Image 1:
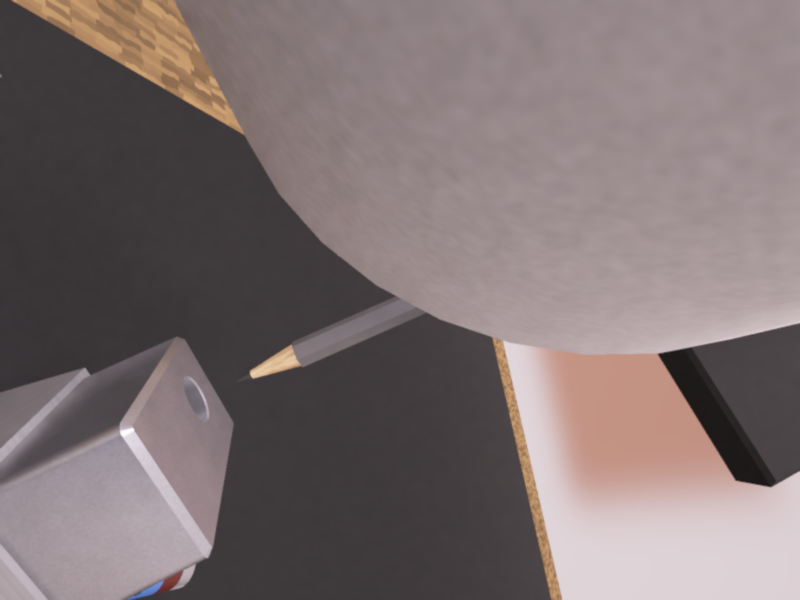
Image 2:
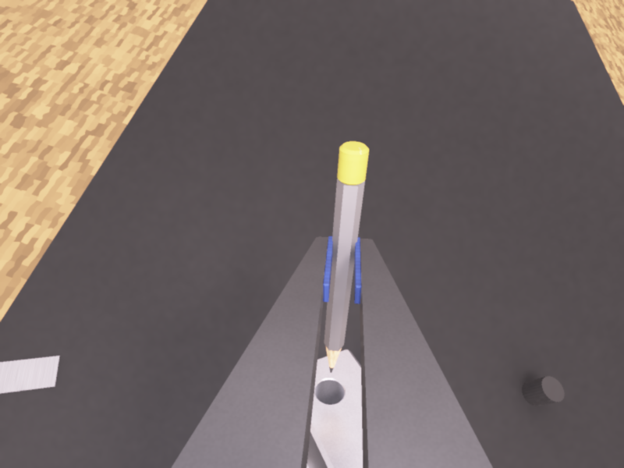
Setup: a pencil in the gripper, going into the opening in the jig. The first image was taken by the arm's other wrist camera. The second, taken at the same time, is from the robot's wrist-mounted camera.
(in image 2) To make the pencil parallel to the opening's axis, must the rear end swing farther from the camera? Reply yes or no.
Yes
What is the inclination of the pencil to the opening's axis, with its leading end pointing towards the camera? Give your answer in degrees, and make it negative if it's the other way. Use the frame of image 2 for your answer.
-6.8
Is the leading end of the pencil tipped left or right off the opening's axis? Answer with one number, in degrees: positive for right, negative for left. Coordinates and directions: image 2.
-2.6
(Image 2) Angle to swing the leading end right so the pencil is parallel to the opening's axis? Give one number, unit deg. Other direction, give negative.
+2.6
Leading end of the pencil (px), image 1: [236, 381]
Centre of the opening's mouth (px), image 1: [196, 398]
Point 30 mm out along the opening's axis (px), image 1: [276, 361]
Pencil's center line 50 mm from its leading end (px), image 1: [366, 324]
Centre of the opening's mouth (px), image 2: [329, 391]
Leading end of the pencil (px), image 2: [331, 372]
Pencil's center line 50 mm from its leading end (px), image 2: [337, 306]
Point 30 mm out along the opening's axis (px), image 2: [330, 351]
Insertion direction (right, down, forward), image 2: [0.01, 0.87, 0.48]
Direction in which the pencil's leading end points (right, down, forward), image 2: [-0.02, 0.81, 0.59]
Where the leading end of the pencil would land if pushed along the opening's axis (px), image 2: [330, 390]
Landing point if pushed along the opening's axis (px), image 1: [197, 399]
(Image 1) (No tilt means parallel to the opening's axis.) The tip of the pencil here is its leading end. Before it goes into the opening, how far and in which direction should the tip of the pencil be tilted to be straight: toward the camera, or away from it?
7.1° toward the camera
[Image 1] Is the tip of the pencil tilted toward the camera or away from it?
away
